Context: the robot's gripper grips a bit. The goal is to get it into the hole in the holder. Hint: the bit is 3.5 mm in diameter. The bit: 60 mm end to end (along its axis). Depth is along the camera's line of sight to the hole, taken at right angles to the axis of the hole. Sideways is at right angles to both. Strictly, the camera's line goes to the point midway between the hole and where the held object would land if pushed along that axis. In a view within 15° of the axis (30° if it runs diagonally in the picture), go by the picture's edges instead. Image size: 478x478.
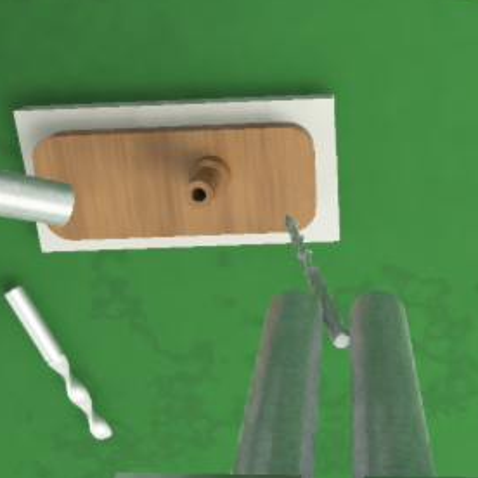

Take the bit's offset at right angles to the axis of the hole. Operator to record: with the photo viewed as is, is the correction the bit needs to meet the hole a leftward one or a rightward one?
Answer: Leftward
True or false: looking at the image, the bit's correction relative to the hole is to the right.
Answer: False
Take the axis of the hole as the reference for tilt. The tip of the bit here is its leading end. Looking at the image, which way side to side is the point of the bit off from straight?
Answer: Left
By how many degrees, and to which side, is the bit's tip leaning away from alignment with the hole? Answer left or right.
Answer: 14 degrees, left
